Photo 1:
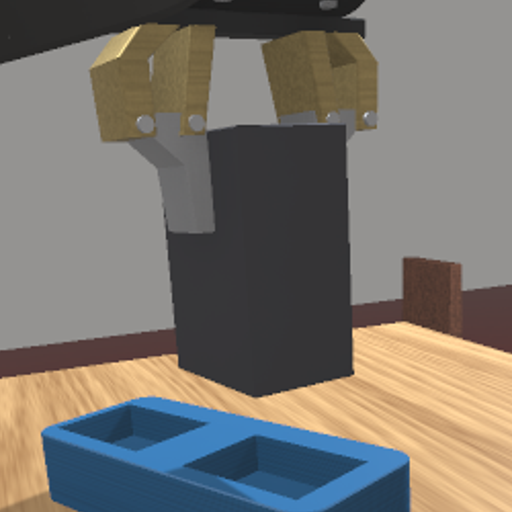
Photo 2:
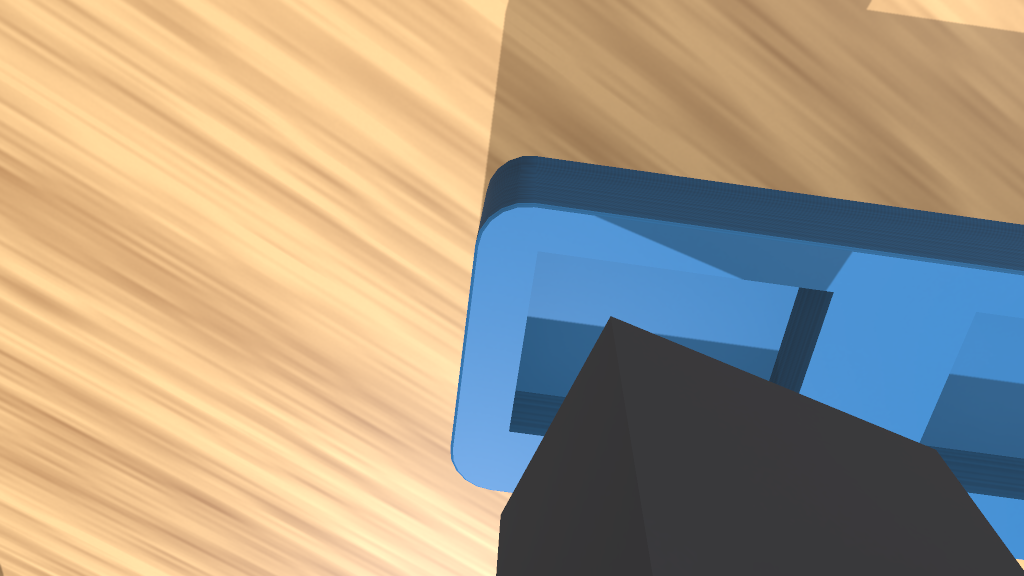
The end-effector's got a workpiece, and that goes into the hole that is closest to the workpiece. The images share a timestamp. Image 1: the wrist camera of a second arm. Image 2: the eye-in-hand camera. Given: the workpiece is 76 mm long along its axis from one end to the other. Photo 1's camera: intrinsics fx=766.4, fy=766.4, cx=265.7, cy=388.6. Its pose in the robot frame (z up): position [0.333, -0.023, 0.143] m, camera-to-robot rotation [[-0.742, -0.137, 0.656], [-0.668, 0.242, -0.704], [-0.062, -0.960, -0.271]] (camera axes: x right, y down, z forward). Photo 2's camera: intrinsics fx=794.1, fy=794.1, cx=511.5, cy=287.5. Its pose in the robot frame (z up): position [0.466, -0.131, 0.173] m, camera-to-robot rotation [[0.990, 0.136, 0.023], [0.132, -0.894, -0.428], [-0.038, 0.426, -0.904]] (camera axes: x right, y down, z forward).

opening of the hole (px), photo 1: (273, 463)
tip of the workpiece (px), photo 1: (262, 372)
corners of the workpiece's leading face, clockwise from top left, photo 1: (180, 368), (268, 351), (351, 375), (255, 398)
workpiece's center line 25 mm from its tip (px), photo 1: (257, 296)
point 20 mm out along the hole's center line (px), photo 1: (270, 407)
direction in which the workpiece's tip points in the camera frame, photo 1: [0.06, 0.96, 0.27]
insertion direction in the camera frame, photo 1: [0.06, 0.96, 0.27]
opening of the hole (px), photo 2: (662, 365)
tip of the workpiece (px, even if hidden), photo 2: (710, 481)
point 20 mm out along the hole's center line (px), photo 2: (679, 430)
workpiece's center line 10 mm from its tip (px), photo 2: (724, 529)
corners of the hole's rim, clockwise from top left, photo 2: (537, 251), (833, 292), (773, 466), (508, 431)
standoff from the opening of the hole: 31.7 mm
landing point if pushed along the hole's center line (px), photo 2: (677, 368)
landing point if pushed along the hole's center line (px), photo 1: (268, 461)
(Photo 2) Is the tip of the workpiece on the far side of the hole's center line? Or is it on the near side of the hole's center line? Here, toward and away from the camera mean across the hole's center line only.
far side
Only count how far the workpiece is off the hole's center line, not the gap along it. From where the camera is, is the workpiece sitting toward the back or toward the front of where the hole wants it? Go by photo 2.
back
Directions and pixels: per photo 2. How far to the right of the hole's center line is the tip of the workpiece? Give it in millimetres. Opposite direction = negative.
2.4
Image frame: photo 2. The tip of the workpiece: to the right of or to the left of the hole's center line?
right
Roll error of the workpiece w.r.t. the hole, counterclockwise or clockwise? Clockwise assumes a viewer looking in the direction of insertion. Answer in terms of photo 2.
clockwise
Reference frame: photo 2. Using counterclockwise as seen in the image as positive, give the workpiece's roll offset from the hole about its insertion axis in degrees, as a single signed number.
-16
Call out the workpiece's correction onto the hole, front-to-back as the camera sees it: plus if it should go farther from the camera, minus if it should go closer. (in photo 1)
-1.9 mm
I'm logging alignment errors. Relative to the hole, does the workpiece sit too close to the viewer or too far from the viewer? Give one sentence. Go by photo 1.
It sits too far from the viewer.
